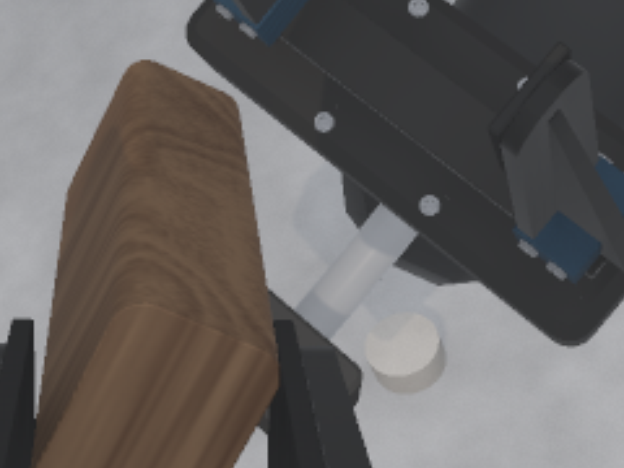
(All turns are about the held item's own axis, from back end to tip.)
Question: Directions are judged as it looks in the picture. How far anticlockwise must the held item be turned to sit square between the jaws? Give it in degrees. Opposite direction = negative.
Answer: 25
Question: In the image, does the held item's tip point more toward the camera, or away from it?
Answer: Away
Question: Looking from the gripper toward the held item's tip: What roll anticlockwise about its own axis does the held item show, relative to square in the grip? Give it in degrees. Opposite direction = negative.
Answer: -25
